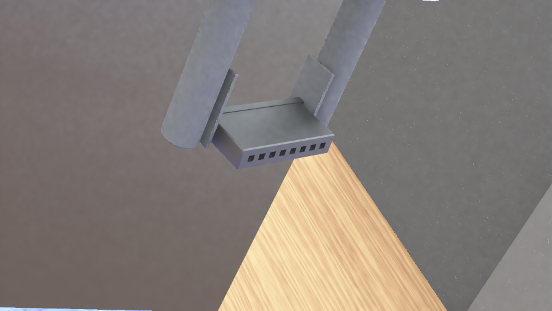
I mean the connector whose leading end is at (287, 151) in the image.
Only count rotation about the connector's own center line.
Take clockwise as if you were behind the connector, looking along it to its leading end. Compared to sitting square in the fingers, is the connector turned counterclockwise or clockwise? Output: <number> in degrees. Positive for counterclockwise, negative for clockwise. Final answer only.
-5.7
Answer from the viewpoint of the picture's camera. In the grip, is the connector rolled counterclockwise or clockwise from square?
Counterclockwise
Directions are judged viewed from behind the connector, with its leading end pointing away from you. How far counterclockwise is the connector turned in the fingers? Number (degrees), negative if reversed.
-5.7
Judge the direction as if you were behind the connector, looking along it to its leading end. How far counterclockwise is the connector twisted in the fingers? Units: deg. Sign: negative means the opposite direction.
-5.7
